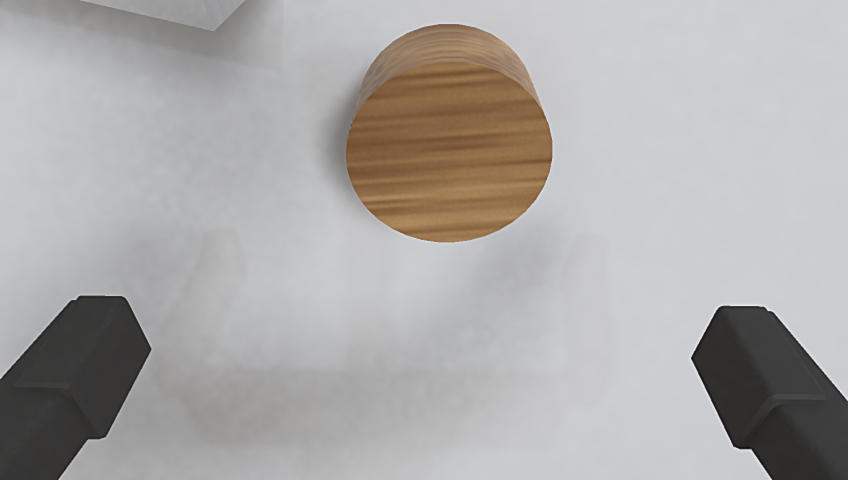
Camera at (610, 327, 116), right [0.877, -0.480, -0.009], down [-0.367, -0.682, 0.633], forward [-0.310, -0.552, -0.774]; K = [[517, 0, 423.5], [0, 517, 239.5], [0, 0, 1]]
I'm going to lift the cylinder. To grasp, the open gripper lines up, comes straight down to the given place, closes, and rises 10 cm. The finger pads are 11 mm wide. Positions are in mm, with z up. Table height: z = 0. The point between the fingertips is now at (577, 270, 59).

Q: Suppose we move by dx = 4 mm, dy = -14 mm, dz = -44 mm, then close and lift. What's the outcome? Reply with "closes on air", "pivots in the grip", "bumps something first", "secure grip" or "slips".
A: slips

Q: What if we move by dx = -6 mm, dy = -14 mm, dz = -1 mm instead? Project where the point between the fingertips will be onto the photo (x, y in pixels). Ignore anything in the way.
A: (432, 379)

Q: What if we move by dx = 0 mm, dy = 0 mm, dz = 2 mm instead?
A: (421, 337)

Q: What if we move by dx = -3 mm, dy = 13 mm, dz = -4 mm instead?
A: (365, 266)

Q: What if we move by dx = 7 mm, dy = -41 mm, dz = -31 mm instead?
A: (526, 322)

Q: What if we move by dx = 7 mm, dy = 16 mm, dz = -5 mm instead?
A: (409, 227)
